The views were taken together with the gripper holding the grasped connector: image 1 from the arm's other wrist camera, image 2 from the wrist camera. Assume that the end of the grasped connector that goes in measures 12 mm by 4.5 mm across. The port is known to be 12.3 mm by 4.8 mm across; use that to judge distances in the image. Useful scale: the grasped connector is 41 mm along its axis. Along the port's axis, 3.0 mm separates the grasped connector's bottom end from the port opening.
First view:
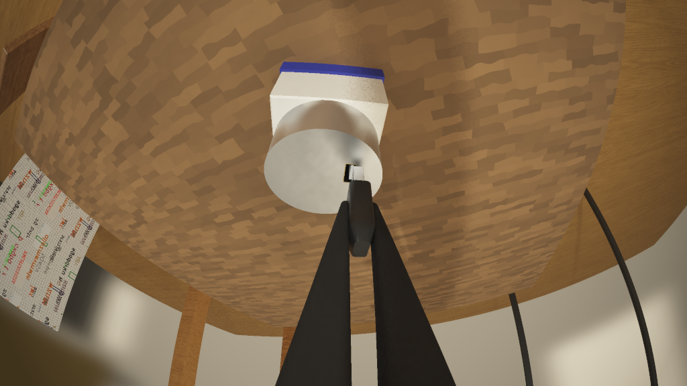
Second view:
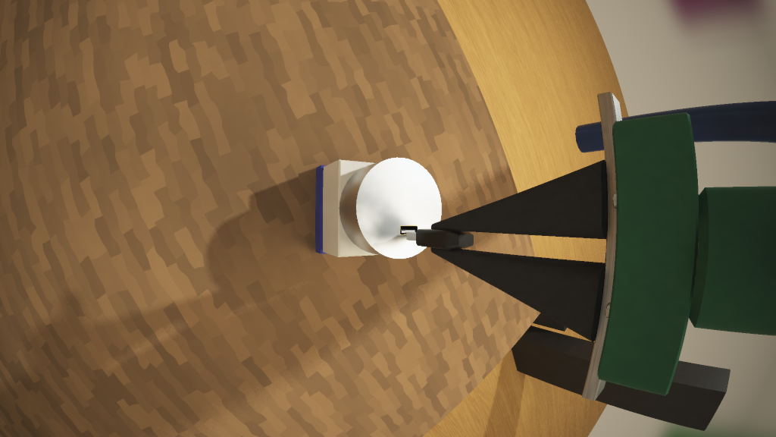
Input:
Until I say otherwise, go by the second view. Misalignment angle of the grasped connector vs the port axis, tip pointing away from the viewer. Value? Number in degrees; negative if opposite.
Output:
-3

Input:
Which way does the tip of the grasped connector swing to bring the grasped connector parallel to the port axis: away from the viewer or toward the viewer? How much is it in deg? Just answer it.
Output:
away, 3°

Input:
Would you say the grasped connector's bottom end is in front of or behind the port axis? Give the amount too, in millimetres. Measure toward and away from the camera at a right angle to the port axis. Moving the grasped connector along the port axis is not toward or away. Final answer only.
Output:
behind, 2.1 mm

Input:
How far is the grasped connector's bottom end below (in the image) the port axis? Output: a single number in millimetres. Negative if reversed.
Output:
3.2
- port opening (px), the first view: (349, 173)
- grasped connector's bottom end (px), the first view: (356, 175)
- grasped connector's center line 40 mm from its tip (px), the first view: (360, 246)
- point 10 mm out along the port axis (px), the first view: (349, 188)
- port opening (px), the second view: (408, 230)
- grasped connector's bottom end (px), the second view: (414, 235)
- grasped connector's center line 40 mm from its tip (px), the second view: (464, 240)
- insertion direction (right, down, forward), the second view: [-0.50, 0.00, 0.87]
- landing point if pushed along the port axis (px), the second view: (411, 235)
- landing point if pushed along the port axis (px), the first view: (356, 171)

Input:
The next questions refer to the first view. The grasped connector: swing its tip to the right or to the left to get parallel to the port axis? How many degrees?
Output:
right, 1°
